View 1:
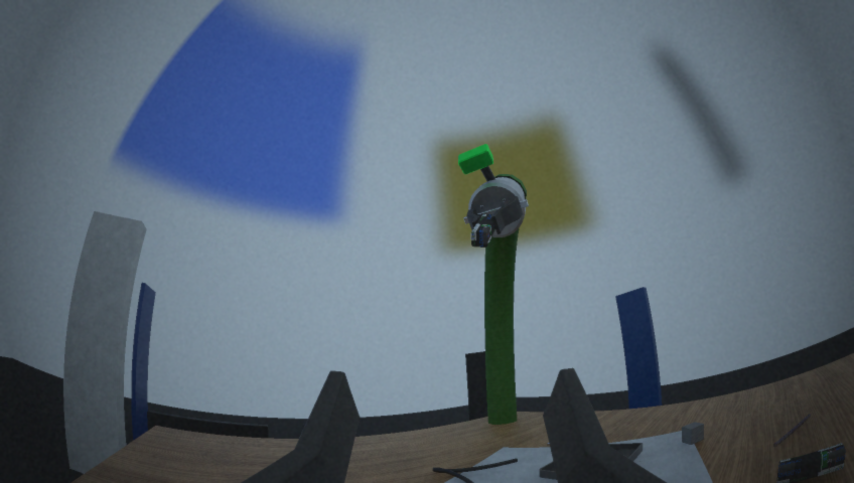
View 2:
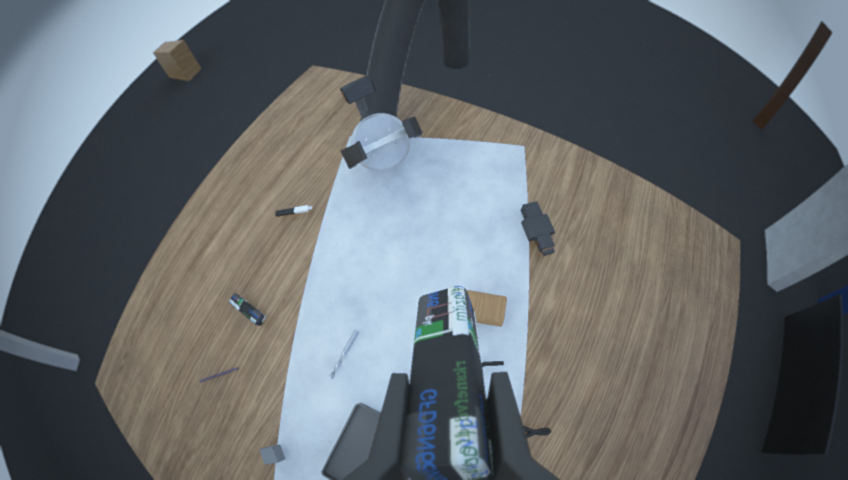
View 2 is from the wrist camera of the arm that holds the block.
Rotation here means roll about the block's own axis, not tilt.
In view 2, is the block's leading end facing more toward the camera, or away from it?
Away
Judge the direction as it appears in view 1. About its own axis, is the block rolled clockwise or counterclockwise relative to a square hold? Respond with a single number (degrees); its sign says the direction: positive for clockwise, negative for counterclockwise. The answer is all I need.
+18
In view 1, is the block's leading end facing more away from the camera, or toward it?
Toward
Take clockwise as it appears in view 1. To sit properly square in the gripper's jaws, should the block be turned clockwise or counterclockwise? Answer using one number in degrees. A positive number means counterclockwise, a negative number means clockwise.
+18
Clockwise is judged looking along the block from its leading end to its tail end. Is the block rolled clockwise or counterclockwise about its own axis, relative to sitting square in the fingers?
Clockwise
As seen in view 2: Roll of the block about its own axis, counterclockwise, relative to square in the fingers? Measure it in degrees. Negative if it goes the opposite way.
+18
